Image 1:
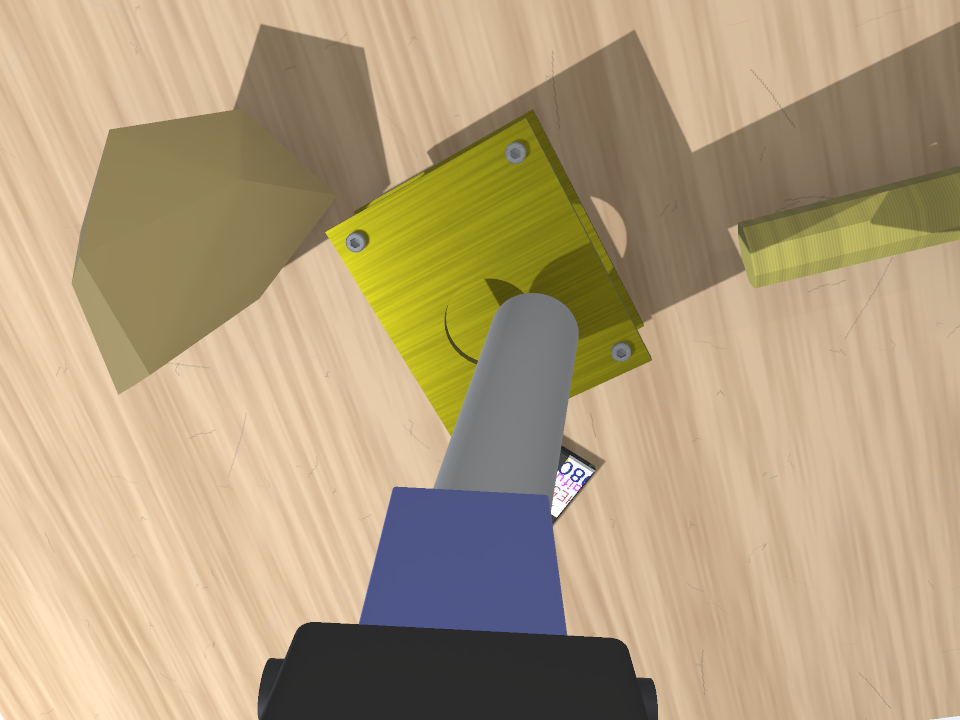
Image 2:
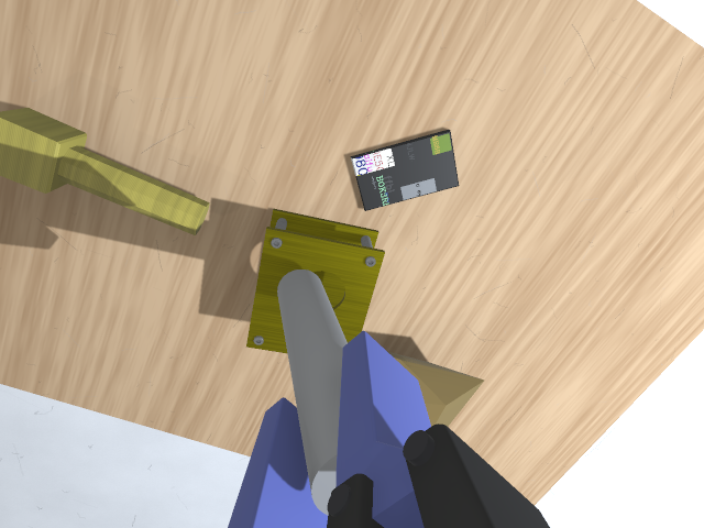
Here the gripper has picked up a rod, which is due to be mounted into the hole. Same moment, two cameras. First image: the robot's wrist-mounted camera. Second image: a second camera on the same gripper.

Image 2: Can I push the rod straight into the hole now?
No. Tilt the rod's rear end 9° left and 6° farther from the camera, pivoting on its tip. Move the rod 9.8 mm right and 5.6 mm farther from the camera. Then slide it straight in.
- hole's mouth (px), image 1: (490, 323)
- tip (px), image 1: (534, 332)
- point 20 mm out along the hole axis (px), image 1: (480, 352)
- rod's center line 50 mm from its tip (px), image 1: (499, 470)
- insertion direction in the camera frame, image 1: [0.11, -0.35, 0.93]
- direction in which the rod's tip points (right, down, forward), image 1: [0.17, -0.51, 0.84]
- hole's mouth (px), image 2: (321, 292)
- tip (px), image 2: (300, 290)
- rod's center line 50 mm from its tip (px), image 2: (317, 348)
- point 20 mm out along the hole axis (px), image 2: (321, 314)
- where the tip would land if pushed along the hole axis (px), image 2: (301, 280)
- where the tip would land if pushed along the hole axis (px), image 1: (536, 319)
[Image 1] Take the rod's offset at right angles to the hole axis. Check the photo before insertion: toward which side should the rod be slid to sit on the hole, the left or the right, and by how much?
The left, 10.6 mm
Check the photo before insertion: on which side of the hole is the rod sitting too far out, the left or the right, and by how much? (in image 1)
The right, 10.6 mm
